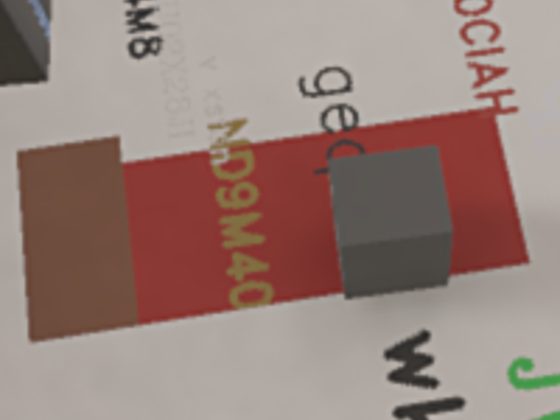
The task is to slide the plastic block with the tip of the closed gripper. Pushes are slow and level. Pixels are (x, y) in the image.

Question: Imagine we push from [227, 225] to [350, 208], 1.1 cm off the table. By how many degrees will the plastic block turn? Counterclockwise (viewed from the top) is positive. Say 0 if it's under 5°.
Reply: -9
